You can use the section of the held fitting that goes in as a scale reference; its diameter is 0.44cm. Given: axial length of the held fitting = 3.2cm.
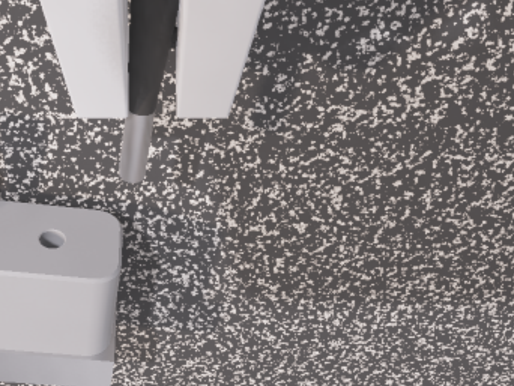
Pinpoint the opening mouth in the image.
(52, 238)
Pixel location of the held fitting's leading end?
(131, 174)
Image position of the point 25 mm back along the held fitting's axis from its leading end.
(151, 32)
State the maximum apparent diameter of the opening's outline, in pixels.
25 px
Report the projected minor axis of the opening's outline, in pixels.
18 px
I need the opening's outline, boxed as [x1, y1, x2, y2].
[39, 230, 64, 247]
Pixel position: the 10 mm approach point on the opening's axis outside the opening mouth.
(53, 201)
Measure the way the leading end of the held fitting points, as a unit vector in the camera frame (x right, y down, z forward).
[-0.13, 0.65, 0.75]
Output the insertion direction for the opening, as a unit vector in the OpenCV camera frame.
[-0.13, 0.65, 0.75]
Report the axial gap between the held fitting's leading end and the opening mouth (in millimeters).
26.3 mm
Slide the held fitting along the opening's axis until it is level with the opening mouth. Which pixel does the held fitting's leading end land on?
(116, 281)
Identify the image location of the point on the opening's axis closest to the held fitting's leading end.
(56, 129)
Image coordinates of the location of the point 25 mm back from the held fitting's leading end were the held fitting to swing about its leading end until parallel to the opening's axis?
(152, 32)
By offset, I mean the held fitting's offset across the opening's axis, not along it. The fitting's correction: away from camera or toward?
Away from the camera.
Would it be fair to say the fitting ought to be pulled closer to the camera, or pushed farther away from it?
pushed
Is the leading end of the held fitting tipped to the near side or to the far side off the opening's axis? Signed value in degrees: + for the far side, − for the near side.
0
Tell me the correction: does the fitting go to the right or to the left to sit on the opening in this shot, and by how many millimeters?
To the left, 13.3 millimeters
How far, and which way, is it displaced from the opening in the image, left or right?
13.3 mm right
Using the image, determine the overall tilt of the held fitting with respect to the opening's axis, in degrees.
0°
